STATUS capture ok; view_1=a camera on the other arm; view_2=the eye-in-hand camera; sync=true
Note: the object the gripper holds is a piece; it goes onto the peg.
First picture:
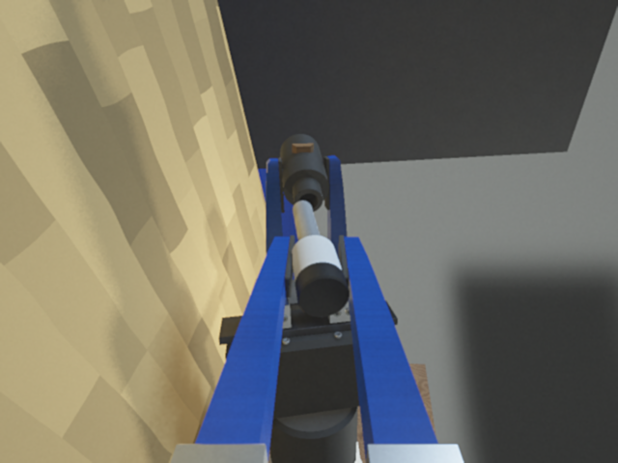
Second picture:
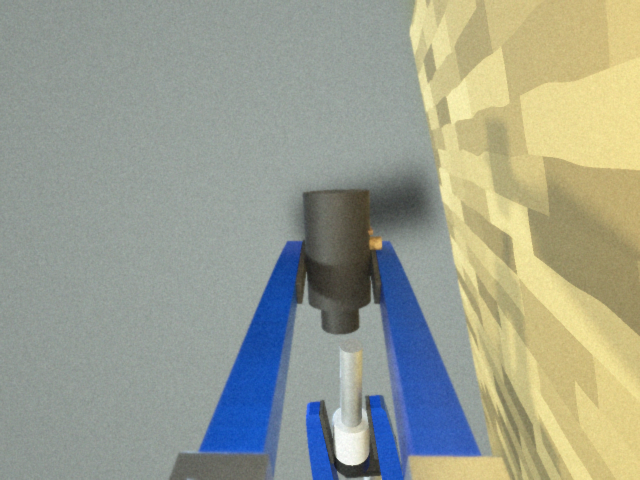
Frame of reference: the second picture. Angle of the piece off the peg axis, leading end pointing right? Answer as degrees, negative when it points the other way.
1
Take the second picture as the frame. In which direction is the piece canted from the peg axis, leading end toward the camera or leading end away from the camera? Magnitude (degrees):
Toward, 11 deg
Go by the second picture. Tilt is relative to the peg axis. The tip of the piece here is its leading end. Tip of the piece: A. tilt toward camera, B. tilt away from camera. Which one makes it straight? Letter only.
B
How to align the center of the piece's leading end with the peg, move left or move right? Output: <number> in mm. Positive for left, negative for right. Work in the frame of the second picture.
-4.3
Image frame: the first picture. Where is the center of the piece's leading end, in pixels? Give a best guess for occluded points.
[308, 201]
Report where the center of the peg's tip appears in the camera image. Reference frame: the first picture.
[302, 209]
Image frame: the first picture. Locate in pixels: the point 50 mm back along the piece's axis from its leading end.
[300, 155]
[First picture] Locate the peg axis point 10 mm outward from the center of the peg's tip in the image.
[300, 201]
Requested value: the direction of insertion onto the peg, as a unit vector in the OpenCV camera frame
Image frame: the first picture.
[0.14, 0.50, -0.86]
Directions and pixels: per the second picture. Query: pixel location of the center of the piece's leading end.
[340, 326]
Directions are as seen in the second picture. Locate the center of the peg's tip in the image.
[351, 345]
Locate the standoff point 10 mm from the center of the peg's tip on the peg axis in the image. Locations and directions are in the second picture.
[351, 325]
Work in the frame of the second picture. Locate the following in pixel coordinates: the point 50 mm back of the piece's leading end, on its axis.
[336, 202]
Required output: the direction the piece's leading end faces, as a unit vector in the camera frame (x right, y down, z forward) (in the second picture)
[0.04, 0.98, 0.21]
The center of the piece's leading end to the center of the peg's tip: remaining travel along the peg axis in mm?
9.4 mm
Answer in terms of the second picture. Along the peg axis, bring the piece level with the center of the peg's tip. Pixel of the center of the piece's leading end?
[340, 345]
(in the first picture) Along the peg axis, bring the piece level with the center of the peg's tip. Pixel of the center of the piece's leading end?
[310, 209]
